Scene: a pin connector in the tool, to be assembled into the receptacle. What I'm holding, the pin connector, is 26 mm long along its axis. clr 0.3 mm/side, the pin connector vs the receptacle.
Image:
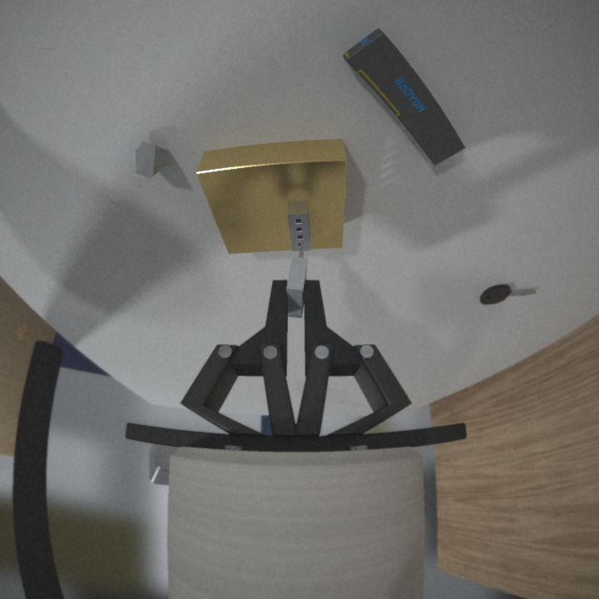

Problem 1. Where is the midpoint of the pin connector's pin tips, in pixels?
x=302, y=254
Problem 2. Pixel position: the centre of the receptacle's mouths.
x=299, y=233
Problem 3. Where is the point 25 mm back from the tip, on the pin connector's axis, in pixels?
x=295, y=302
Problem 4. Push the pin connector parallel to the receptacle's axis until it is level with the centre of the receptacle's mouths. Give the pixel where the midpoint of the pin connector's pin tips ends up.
x=302, y=245
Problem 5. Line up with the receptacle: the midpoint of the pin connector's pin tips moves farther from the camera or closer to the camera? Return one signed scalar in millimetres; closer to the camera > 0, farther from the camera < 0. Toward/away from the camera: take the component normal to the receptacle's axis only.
8.3
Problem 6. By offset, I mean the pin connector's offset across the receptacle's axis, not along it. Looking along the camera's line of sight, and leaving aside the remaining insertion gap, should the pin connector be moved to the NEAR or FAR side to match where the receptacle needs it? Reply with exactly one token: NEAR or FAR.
NEAR
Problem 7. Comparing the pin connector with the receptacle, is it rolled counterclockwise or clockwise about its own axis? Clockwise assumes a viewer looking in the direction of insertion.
Clockwise
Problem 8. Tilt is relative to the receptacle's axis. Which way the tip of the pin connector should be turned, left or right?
It should be turned to the left.
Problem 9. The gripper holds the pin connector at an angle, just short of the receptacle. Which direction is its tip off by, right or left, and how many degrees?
Right, 7 degrees
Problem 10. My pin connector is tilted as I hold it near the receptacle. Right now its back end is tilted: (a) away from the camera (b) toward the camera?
b
